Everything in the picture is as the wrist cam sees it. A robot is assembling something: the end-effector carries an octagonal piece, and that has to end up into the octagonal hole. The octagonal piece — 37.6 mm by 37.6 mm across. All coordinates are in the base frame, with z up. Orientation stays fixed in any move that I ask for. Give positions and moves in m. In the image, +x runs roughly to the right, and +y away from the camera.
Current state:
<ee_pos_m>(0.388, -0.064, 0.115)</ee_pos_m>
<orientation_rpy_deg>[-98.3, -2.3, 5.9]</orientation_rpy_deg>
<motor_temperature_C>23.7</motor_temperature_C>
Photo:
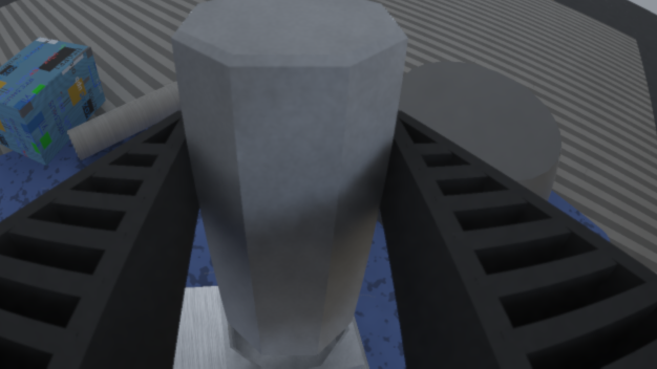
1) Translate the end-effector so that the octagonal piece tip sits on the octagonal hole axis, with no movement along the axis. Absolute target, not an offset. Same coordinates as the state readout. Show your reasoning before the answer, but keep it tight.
Now at (0.388, -0.064, 0.115)
Move by (-0.001, 0.000, 0.000)
x: 0.388 - 0.001 = 0.387
y: -0.064 + 0.000 = -0.064
z: 0.115 + 0.000 = 0.115
Answer: (0.387, -0.064, 0.115)
